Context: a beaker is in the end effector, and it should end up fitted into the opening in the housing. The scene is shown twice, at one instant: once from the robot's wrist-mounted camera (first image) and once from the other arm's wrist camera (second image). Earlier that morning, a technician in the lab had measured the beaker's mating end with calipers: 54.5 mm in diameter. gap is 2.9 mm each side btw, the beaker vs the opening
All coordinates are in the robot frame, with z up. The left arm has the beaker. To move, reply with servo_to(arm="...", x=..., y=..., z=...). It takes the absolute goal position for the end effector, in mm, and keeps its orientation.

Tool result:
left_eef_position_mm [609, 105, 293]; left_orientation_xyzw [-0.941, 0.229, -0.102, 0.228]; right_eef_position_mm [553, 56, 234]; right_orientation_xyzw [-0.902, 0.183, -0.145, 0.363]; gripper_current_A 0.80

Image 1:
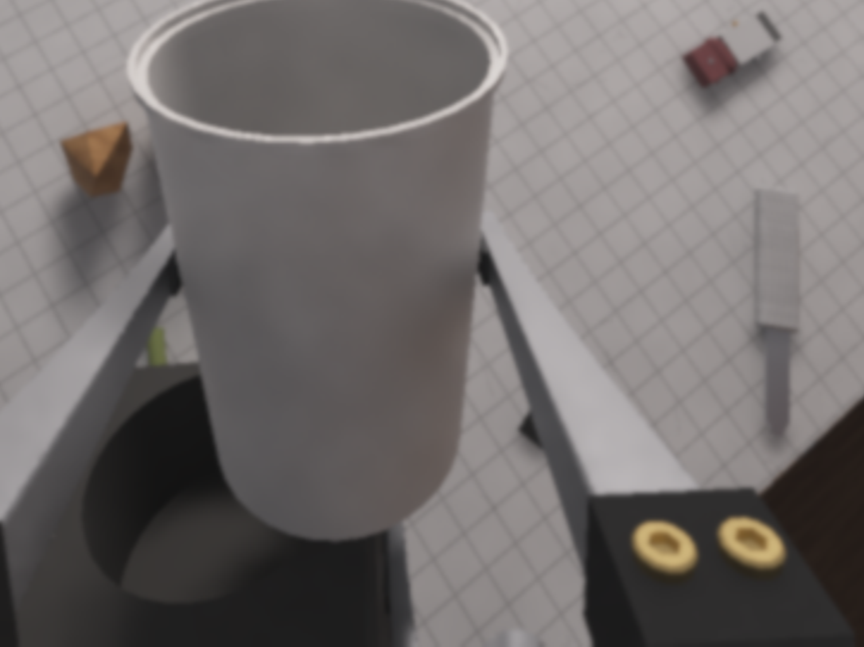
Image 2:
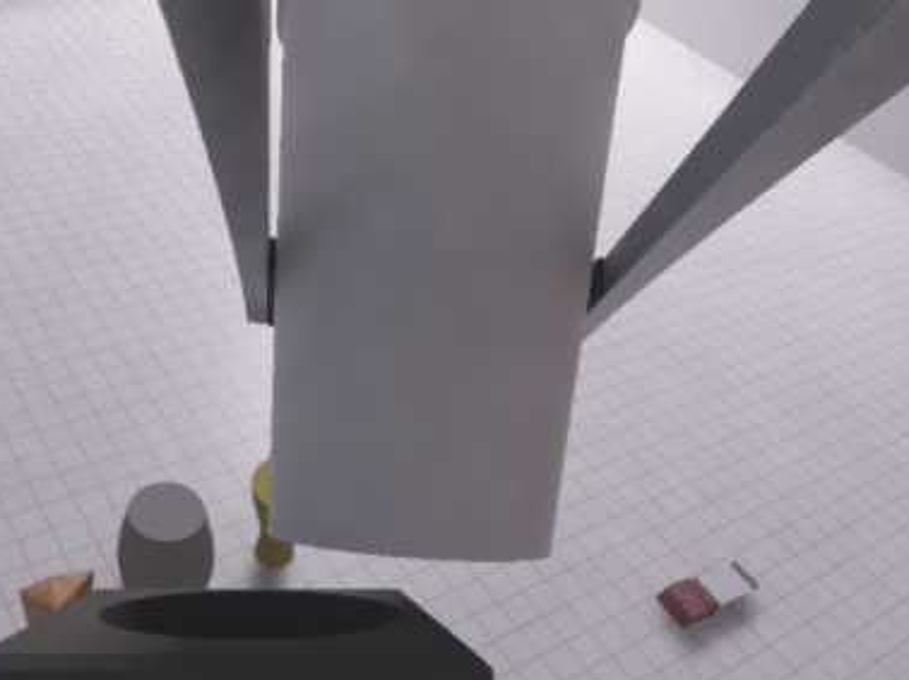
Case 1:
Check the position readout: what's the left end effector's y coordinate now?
105
